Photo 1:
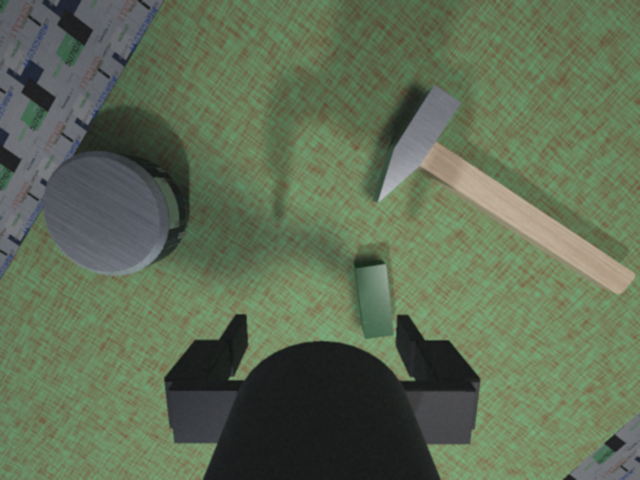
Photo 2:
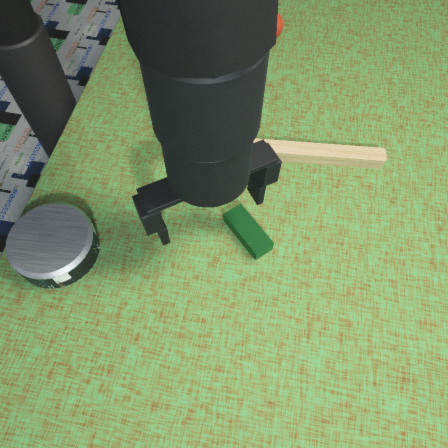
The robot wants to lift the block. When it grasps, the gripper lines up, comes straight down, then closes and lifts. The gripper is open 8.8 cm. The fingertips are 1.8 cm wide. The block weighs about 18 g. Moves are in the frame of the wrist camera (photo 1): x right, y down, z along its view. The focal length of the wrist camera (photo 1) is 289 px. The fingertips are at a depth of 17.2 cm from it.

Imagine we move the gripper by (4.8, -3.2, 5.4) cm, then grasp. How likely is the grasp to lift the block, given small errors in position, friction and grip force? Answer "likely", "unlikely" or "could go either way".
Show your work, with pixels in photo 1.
Open fingertips: (325, 267) and (438, 267)
Their height above the table: 0.8 cm
Way in: clear.
The fingers overlap it by 0.7 cm from their tips.
Width at the pads: 2.2 cm
Once gripped, the pads press on it head-on.
Weight: about 18 g
Center of mass: (373, 298), 2.5 cm horizontally from the middle of where it's gripped
The pads can hold that.
Answer: likely

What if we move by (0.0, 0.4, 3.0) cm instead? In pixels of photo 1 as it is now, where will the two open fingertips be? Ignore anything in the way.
(258, 322) and (384, 322)

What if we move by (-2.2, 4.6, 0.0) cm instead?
(211, 406) and (359, 407)

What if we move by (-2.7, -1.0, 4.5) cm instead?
(226, 298) and (344, 298)
